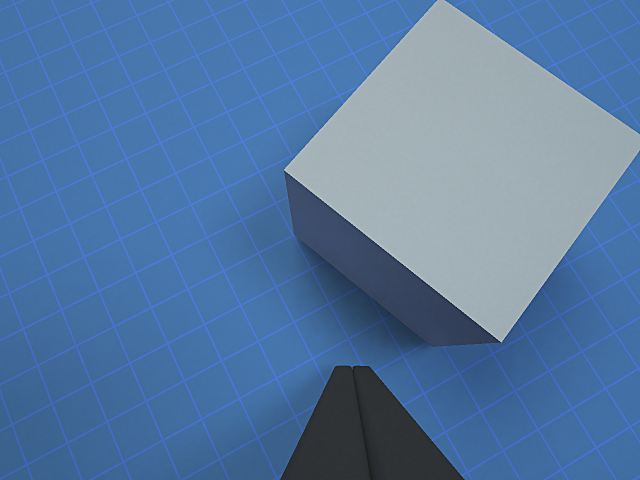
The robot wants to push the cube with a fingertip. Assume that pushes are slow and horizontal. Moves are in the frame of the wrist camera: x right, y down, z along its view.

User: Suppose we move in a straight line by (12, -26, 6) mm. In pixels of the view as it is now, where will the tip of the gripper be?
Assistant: (395, 273)

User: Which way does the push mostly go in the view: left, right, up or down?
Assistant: up

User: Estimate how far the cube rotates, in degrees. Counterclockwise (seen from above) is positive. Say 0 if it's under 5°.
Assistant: 0

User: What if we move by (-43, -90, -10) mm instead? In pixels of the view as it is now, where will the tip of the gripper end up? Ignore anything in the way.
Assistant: (173, 12)
